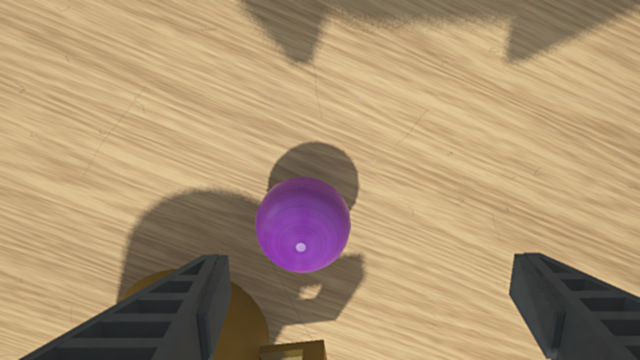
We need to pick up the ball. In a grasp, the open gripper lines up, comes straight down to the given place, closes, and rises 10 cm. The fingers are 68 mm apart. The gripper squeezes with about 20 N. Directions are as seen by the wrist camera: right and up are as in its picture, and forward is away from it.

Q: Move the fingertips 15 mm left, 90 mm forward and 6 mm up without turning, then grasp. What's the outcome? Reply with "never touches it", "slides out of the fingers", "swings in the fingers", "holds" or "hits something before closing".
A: holds
